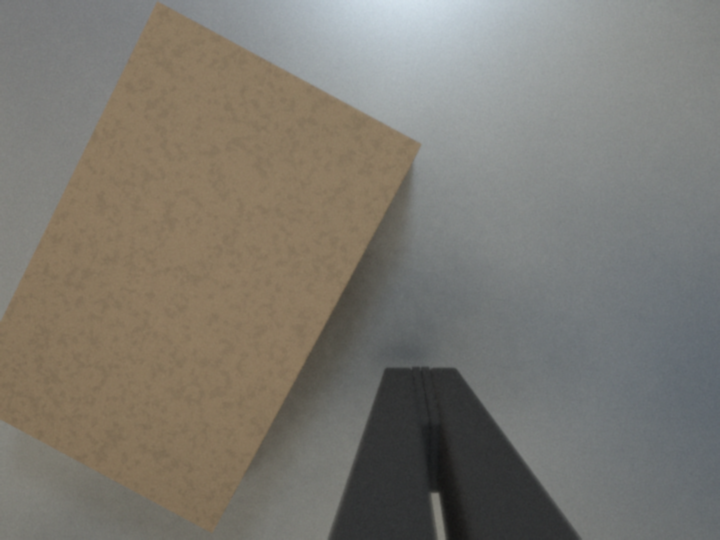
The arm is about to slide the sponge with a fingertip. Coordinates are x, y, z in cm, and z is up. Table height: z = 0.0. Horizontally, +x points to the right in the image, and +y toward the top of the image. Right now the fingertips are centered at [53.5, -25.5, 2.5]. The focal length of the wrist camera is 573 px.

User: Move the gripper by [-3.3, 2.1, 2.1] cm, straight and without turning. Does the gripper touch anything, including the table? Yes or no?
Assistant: No

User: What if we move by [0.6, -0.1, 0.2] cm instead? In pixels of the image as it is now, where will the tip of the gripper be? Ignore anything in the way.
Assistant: [446, 401]
